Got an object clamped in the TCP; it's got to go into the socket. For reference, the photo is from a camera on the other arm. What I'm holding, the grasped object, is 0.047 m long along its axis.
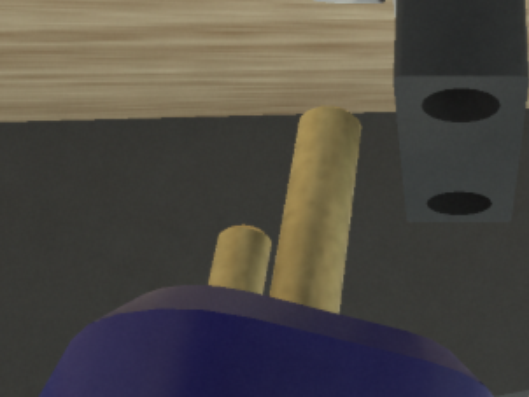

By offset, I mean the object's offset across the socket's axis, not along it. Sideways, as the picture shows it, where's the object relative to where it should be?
Too far left
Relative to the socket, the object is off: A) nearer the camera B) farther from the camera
B
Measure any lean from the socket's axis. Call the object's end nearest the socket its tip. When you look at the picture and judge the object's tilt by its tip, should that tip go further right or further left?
The tip should go further left.
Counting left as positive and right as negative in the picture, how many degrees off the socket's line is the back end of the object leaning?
3°
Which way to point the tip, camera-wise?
Toward the camera.
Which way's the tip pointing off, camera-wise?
Away from the camera.
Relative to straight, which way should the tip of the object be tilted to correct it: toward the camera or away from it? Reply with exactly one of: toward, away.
toward
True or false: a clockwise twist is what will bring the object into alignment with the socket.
False
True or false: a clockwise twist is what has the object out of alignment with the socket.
True
